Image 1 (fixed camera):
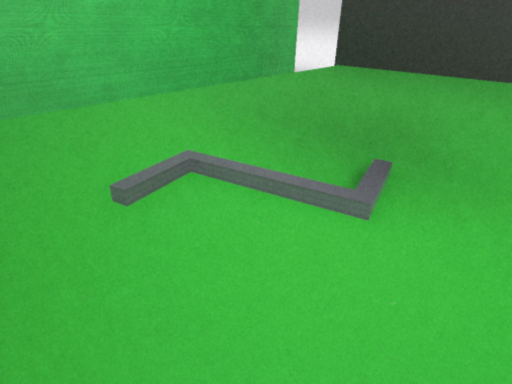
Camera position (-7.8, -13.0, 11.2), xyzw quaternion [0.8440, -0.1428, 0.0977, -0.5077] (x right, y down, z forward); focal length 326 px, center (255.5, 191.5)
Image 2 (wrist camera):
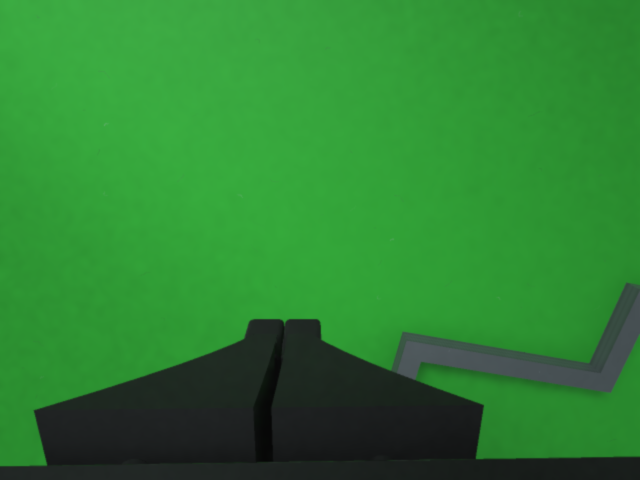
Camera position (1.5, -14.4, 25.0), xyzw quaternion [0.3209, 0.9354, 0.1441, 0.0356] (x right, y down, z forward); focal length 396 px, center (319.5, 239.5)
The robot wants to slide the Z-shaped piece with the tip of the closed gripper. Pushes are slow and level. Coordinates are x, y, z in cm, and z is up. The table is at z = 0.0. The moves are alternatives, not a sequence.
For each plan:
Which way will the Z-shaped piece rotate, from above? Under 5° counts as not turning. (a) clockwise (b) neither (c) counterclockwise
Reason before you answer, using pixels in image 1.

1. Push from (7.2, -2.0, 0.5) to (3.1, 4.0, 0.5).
Center of mass: (264, 180)
Path: (433, 235) to (317, 197)
Looking along the push, its line passes 0.1 cm right of the center of mass.
That leaves almost no lever to turn it.
Answer: b

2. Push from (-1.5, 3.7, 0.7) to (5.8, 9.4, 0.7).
Center of mass: (264, 180)
Path: (257, 208) to (314, 161)
Looking along the push, its line passes 1.8 cm right of the center of mass.
Pushing on the right turns it counterclockwise.
Answer: c
